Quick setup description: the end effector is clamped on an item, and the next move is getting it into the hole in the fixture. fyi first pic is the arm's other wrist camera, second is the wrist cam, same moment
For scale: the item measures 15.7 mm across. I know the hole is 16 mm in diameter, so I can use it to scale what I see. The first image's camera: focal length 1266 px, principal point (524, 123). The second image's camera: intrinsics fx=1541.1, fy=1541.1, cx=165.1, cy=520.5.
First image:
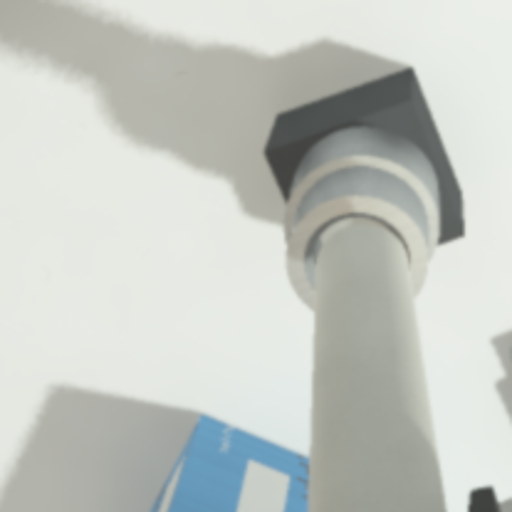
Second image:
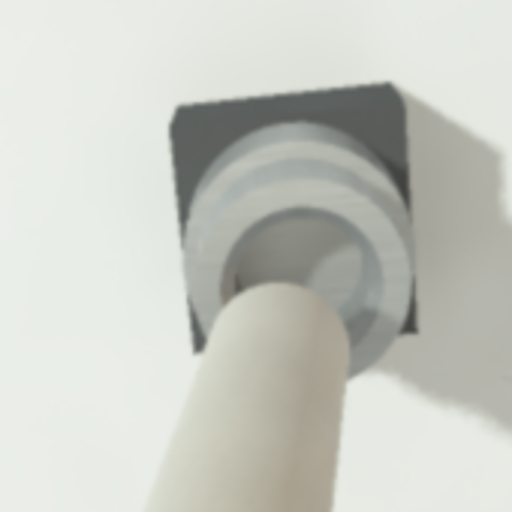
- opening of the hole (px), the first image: (357, 261)
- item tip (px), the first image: (362, 267)
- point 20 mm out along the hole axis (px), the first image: (350, 313)
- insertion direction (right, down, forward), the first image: [-0.07, -0.32, 0.94]
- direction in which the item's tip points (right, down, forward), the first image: [-0.14, -0.27, 0.95]
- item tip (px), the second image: (279, 351)
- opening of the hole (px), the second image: (301, 288)
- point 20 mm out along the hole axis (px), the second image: (306, 332)
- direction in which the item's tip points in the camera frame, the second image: [0.14, -0.41, 0.90]
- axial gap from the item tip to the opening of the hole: 12.5 mm
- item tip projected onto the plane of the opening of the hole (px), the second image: (277, 322)
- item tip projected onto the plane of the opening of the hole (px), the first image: (365, 237)
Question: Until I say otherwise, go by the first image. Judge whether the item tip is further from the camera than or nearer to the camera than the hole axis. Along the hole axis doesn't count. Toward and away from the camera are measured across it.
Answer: nearer
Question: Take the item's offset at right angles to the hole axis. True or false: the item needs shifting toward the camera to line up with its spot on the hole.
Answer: False
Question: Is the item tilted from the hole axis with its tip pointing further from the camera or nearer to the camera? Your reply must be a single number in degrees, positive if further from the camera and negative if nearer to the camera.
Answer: 4
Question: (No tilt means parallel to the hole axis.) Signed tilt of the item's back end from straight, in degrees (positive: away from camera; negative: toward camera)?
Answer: -4°
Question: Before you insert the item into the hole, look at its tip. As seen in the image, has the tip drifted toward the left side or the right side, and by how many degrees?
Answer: The left side, 4 degrees
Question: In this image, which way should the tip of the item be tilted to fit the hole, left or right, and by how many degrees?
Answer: Right, 4 degrees
